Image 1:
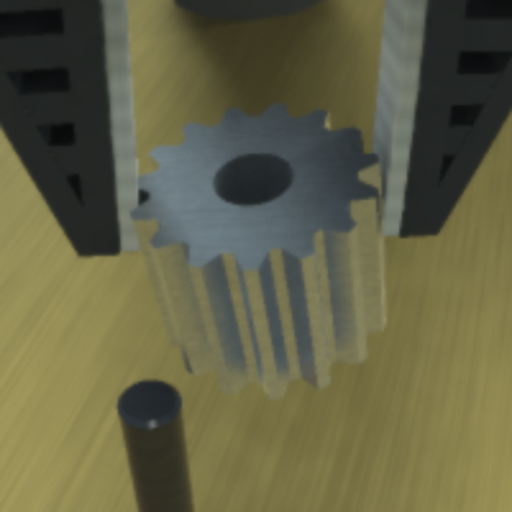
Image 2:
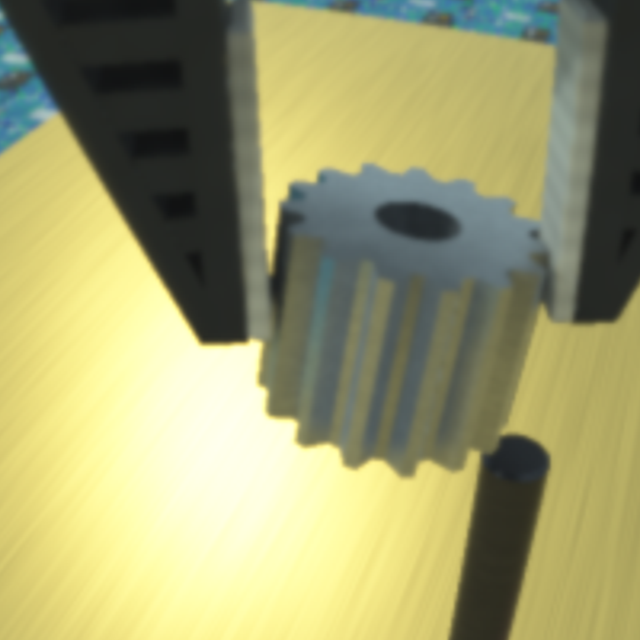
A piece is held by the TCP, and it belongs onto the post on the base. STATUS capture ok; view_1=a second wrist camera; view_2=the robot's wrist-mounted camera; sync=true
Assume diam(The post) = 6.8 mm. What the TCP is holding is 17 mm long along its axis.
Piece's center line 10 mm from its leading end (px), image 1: (263, 235)
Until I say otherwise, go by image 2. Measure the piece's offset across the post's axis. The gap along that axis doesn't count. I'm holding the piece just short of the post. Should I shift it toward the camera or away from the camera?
I should shift it away from the camera.
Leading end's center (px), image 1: (276, 309)
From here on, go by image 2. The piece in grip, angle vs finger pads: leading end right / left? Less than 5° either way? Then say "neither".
Left
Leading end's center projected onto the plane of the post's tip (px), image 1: (277, 371)
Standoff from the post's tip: 0.0091 m
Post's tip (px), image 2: (516, 453)
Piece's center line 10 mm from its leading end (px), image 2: (403, 294)
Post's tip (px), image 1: (148, 399)
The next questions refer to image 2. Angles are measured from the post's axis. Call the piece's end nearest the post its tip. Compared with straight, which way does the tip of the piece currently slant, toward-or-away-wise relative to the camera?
Toward the camera
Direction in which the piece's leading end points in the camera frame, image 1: [0.19, 0.74, 0.64]
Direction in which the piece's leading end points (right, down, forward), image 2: [-0.14, 0.86, 0.48]
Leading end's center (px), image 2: (382, 395)
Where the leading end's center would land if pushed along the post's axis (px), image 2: (376, 473)
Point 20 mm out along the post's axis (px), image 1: (125, 250)
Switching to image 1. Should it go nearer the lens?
Yes
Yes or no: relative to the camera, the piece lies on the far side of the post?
Yes
